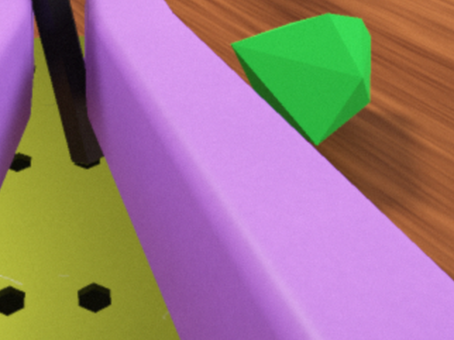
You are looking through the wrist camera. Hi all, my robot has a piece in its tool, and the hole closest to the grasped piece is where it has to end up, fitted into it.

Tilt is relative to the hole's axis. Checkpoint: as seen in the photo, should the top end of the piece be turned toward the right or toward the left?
right
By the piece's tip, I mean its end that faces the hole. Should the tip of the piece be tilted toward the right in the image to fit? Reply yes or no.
no
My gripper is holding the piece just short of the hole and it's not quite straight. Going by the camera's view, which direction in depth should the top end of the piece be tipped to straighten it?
Toward the camera
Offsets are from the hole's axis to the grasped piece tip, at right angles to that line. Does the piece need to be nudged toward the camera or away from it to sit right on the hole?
Away from it
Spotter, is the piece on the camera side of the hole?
Yes
